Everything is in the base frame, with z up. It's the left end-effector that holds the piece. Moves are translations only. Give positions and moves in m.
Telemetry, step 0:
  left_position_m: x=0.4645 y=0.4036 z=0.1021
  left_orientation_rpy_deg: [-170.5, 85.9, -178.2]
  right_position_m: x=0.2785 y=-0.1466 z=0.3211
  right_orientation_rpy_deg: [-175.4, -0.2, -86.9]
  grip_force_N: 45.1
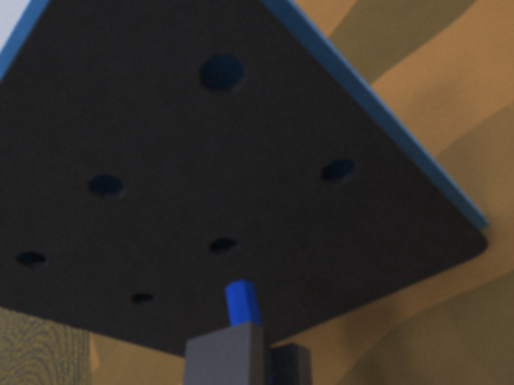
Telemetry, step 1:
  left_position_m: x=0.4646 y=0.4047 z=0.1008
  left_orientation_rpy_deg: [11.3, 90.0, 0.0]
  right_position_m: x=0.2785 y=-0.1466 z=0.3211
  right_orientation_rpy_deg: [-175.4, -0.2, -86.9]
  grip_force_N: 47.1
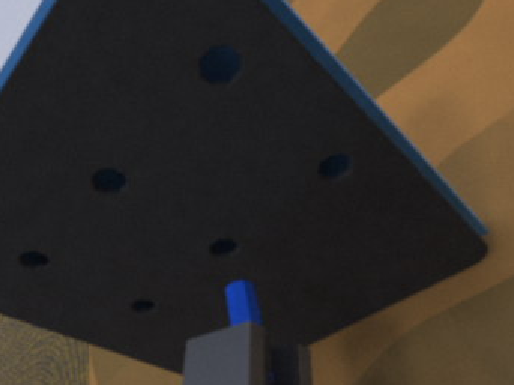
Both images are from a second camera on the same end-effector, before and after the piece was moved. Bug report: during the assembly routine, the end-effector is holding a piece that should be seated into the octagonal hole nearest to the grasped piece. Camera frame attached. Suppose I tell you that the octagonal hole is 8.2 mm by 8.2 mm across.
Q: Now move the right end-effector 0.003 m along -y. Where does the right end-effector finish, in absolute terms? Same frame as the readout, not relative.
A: x=0.2785 y=-0.1496 z=0.3211
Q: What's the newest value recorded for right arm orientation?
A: [-175.4, -0.2, -86.9]
